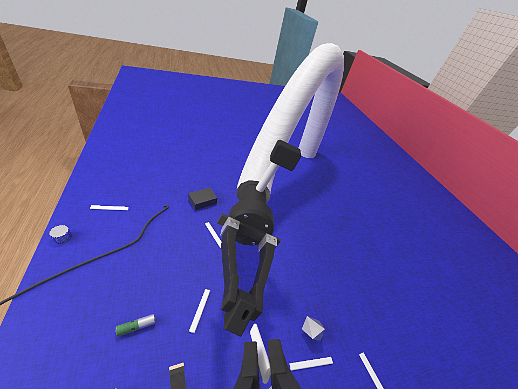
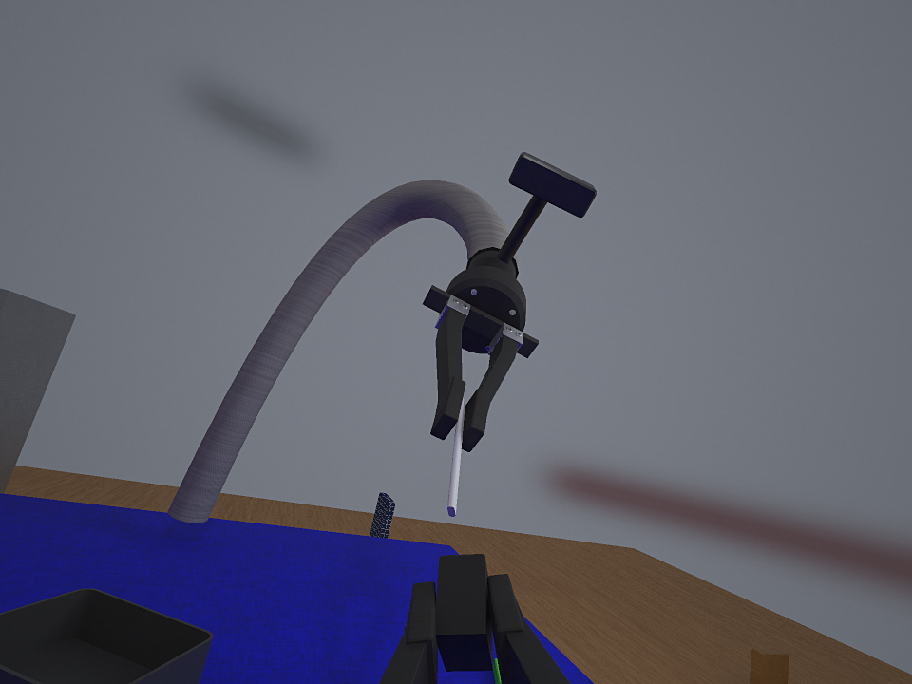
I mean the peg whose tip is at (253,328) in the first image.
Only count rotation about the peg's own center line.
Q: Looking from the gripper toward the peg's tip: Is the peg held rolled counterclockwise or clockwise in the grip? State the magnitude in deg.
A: Clockwise, 31.6°
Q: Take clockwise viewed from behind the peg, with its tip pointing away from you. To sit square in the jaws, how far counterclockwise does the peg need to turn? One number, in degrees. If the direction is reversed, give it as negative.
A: 31.6
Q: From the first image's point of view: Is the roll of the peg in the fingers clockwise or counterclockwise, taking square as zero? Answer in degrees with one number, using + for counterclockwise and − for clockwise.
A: -31.6
